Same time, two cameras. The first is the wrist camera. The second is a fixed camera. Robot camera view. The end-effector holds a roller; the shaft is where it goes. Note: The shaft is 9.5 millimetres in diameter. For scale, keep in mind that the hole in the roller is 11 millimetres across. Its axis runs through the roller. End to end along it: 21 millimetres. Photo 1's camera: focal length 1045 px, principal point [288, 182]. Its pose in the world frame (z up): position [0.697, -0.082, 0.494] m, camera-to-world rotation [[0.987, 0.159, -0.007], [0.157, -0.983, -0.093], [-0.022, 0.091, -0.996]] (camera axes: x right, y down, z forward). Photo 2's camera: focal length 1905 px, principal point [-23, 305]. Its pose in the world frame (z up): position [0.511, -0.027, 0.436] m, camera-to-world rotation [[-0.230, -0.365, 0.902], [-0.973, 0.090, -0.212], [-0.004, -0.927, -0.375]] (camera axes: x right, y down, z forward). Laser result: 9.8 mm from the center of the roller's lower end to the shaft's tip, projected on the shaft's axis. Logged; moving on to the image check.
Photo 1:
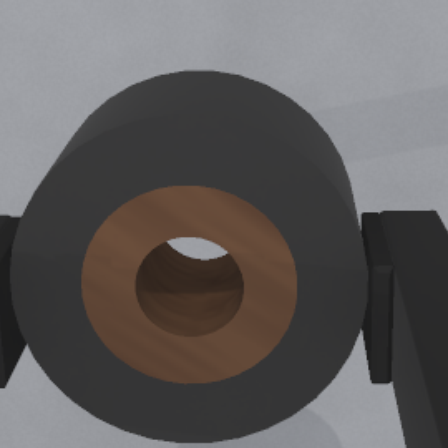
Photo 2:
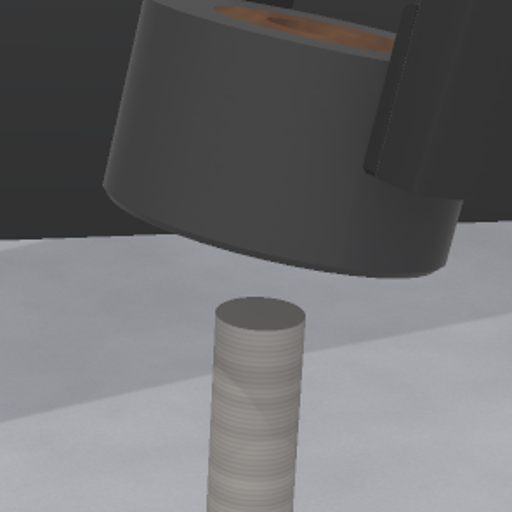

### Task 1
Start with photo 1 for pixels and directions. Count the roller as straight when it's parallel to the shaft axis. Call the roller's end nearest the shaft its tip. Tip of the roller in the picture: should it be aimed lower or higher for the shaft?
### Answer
lower

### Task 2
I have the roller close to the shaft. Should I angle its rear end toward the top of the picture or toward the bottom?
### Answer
Top

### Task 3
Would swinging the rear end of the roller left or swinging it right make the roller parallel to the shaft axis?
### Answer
left

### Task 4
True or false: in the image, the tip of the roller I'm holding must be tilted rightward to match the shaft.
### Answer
True

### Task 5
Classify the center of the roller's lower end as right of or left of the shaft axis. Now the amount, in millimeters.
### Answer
left, 0.4 mm

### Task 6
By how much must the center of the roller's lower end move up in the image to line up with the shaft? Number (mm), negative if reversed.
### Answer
0.5

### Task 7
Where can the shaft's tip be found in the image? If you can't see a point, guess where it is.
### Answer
[214, 203]

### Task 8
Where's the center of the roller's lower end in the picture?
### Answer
[203, 216]

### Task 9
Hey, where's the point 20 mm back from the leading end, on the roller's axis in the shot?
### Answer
[190, 284]

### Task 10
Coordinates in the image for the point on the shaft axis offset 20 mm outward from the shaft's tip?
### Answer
[197, 223]

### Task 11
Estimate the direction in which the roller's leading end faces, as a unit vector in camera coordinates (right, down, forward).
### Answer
[-0.01, -0.31, 0.95]

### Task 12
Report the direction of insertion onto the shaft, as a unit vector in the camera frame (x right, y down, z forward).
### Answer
[0.02, -0.09, 1.00]

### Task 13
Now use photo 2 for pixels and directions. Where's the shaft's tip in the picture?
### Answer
[260, 313]

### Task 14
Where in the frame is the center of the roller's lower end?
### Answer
[271, 226]

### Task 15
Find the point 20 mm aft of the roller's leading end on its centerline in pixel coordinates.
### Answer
[317, 38]

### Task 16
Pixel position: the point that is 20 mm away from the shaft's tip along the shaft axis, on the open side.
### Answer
[270, 132]

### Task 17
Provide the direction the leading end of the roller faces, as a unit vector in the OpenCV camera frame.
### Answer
[-0.19, 0.95, 0.26]

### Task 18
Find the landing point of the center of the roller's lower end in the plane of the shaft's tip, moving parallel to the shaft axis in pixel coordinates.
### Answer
[266, 314]

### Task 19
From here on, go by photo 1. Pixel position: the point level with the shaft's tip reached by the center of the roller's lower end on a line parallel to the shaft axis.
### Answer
[211, 207]
